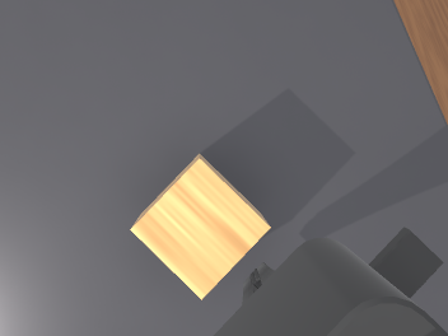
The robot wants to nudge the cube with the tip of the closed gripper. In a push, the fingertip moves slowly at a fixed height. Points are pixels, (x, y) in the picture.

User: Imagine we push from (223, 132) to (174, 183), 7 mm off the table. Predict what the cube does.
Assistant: It slides, and turns counterclockwise by about 40° (seen from above).
